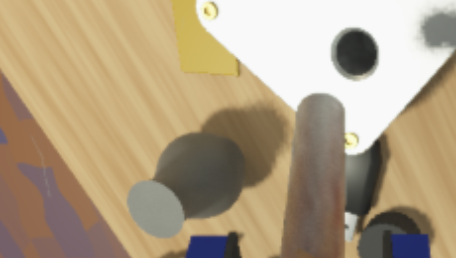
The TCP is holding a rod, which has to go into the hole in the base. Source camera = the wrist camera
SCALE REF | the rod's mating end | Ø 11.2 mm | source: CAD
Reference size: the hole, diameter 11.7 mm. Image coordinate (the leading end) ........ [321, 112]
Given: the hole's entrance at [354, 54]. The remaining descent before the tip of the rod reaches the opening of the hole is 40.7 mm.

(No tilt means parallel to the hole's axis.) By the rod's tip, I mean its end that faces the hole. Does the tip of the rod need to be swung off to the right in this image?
Yes.
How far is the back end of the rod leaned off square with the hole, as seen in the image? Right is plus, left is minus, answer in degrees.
15°
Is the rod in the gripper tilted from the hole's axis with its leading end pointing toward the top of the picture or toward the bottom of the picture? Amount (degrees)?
up, 15°
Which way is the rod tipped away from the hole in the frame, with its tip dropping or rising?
rising
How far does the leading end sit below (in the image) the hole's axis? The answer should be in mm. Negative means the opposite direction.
+4
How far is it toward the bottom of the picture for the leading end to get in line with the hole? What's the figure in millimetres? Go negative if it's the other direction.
-4
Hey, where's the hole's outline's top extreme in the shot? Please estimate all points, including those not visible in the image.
[354, 31]
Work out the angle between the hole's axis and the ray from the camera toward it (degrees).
19°
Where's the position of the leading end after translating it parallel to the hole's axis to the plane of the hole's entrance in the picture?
[368, 72]
